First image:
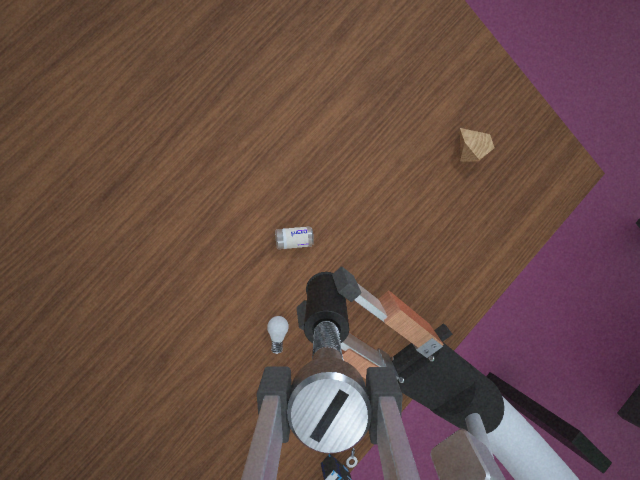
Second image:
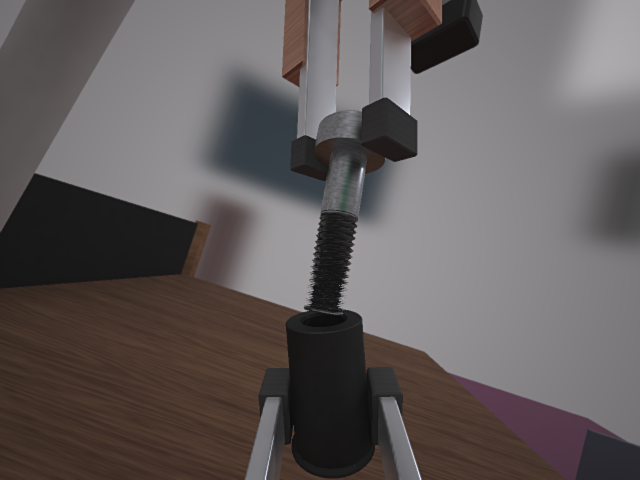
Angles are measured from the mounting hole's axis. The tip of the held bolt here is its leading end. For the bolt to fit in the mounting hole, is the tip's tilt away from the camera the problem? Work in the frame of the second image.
No
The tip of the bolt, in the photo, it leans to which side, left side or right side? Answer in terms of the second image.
left
